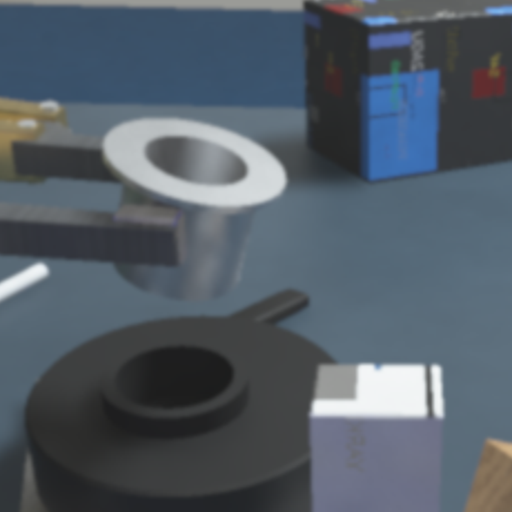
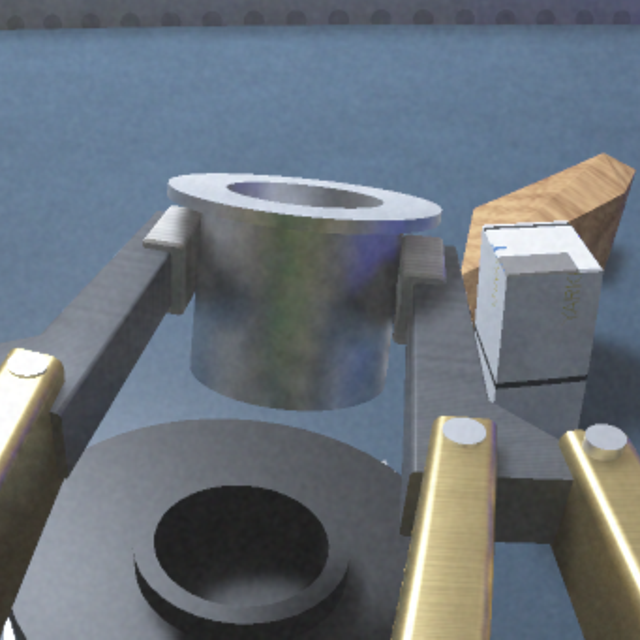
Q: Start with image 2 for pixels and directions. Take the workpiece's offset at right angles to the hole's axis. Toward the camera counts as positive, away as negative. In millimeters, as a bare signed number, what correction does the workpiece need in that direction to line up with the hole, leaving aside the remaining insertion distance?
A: 4

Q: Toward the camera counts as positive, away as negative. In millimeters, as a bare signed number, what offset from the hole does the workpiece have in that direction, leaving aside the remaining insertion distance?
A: -4

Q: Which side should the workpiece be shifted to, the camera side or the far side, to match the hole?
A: The camera side, 4 mm.

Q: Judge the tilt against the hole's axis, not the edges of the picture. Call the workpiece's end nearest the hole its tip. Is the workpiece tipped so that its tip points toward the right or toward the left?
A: Its tip points toward the left.

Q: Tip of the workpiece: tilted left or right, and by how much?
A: Left by 2°

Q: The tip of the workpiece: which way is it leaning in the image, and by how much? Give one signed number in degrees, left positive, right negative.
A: 2°

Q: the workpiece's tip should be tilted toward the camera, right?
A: no

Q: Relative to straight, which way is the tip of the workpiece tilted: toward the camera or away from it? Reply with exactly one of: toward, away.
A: toward

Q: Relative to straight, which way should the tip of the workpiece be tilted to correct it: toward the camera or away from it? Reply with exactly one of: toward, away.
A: away

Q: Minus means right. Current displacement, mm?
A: -7 mm
